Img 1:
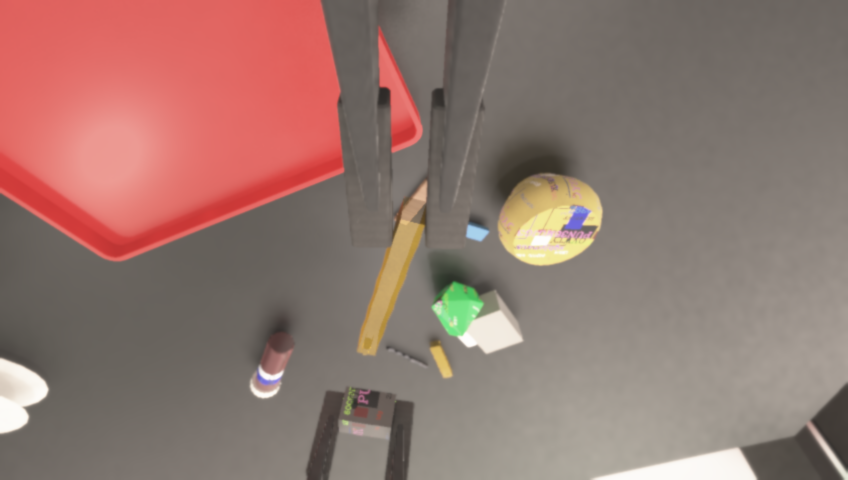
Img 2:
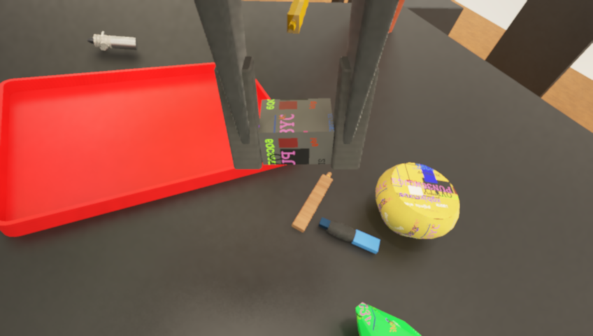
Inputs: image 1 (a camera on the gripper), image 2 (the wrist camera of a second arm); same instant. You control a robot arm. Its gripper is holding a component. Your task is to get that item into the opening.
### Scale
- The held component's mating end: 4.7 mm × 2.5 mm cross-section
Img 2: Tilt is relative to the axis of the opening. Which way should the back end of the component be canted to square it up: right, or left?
It should be canted left.
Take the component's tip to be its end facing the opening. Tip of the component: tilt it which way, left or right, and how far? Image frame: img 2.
8° to the right
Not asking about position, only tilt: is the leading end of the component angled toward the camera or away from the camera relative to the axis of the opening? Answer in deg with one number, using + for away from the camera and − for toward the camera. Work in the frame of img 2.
-3
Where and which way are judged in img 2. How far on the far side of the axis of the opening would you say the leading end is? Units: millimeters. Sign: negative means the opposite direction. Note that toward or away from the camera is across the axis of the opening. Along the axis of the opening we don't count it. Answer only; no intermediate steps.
-4.3
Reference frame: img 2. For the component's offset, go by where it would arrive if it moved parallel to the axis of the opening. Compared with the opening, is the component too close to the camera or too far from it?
Too close
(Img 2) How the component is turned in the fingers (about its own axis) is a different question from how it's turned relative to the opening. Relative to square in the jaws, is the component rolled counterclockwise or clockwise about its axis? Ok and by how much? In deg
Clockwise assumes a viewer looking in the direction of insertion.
4° clockwise
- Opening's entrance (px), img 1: (354, 403)
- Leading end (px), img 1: (365, 349)
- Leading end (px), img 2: (291, 28)
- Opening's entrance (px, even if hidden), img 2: (279, 117)
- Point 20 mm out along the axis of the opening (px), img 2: (280, 86)
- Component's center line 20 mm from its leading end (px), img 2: (296, 13)
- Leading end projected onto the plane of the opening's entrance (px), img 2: (290, 108)
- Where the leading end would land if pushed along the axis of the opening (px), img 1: (361, 413)
